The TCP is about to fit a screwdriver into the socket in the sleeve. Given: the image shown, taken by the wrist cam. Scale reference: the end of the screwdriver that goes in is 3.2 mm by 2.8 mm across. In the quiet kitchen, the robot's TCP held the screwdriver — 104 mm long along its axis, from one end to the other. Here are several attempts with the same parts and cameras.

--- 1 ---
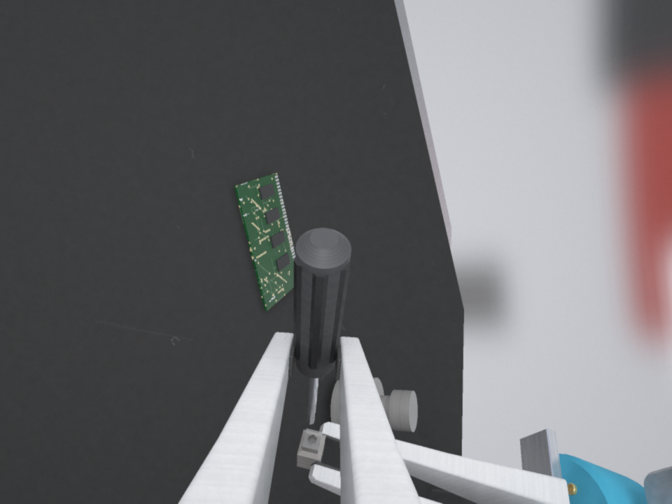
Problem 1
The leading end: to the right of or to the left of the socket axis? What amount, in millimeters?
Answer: Left, 1.2 mm
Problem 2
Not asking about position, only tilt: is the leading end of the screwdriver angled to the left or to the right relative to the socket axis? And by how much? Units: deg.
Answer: 0°
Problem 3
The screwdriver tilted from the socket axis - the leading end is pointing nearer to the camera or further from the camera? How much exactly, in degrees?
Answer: 0°
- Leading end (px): (310, 420)
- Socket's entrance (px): (312, 439)

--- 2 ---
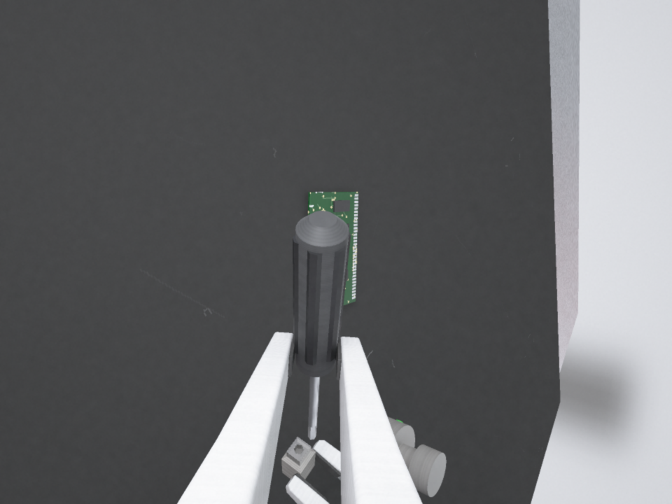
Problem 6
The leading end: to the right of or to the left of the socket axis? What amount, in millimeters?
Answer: Right, 5.0 mm
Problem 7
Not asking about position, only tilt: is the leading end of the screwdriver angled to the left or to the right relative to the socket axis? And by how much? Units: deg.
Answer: 0°
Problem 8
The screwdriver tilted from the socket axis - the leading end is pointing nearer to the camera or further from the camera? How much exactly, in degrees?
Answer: Nearer, 3°
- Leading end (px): (311, 436)
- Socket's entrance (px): (298, 449)

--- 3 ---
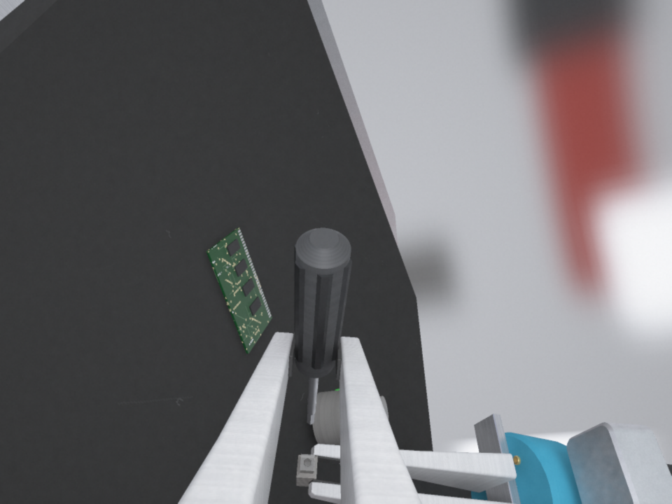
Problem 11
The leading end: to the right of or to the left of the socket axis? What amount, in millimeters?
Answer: 0.0 mm
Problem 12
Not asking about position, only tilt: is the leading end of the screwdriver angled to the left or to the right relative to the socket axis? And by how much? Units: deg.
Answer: 0°
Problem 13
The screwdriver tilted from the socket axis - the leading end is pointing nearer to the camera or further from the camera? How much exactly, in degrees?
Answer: 0°
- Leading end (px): (310, 420)
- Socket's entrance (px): (307, 462)

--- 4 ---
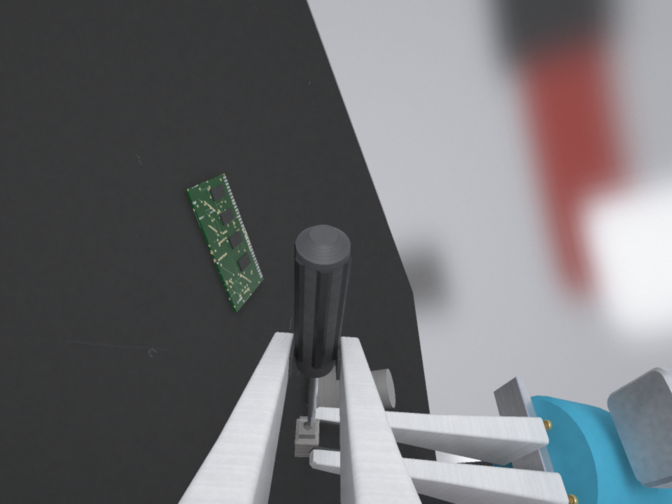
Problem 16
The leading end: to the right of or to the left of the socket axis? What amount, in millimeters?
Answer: Right, 1.2 mm
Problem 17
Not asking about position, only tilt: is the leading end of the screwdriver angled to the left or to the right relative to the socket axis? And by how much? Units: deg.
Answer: 0°
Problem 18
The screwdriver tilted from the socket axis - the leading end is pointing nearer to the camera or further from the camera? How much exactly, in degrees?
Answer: 0°
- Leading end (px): (310, 423)
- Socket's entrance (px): (307, 425)

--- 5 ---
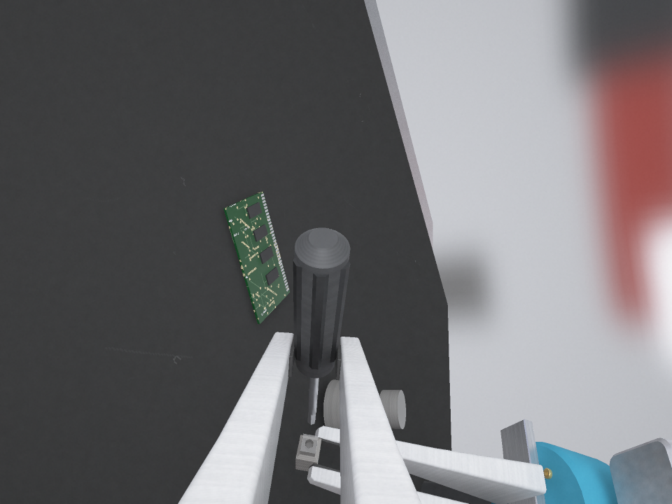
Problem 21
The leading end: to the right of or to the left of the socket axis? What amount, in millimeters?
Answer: Right, 0.2 mm
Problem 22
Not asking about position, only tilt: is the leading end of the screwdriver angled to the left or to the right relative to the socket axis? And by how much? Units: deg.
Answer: 0°
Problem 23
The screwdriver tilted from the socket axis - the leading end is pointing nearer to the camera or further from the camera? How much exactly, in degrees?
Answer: 0°
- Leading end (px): (311, 421)
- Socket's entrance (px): (309, 443)

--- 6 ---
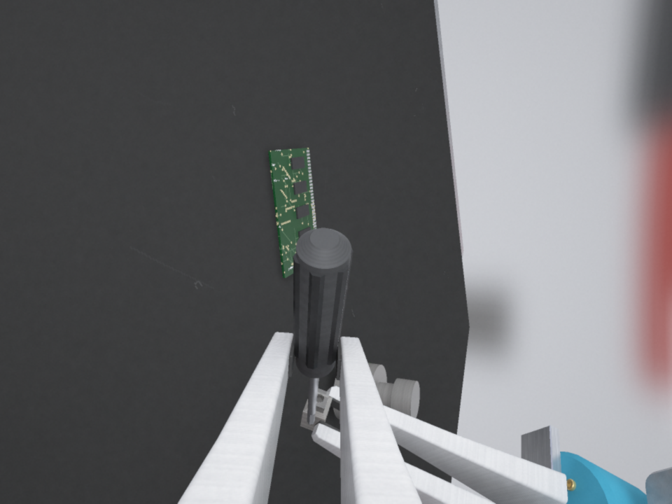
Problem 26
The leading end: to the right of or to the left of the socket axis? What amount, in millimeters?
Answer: Left, 1.3 mm
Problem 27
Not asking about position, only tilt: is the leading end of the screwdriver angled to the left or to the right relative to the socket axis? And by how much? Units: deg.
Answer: Right, 3°
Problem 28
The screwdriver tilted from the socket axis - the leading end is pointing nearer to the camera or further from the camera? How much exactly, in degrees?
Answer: Further, 1°
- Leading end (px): (310, 420)
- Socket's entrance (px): (319, 397)
